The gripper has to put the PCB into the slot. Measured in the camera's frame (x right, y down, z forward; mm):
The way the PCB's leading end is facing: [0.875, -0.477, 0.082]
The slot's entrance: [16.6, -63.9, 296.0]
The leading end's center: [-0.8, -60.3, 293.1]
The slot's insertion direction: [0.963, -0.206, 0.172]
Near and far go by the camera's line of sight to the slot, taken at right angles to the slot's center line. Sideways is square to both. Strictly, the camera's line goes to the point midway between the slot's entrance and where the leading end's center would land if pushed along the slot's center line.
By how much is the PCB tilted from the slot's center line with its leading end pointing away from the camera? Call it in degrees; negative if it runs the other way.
-1
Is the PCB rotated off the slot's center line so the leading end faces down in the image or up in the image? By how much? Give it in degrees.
up, 17°
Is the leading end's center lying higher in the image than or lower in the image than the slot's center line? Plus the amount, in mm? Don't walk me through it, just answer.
higher, 0.1 mm
